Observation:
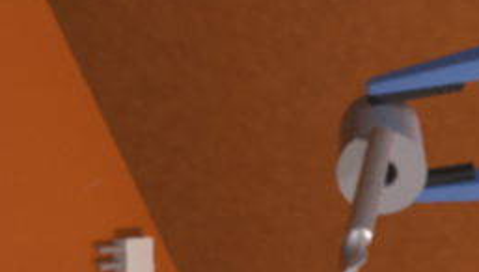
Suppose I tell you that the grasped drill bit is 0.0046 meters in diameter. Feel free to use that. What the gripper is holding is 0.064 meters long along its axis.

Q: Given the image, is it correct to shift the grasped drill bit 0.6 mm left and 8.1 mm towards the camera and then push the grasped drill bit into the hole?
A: Not yet. That move goes the wrong way. Swing the grasped drill bit's back end 10° right and 16° towards the camera, pivoting on its leading end. Shift the grasped drill bit 0.6 mm left and 8.1 mm away from the camera. Then slide it straight in.
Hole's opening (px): (381, 173)
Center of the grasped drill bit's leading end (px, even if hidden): (382, 134)
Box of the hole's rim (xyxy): [367, 160, 395, 185]
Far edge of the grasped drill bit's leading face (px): (383, 142)
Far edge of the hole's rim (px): (382, 185)
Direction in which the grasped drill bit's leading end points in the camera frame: [0.21, -0.68, 0.71]
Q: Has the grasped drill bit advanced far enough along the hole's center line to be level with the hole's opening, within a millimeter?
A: Yes
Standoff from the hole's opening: 0.7 mm
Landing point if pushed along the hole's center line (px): (382, 133)
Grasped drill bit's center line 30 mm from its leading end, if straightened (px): (386, 199)
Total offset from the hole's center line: 8.1 mm
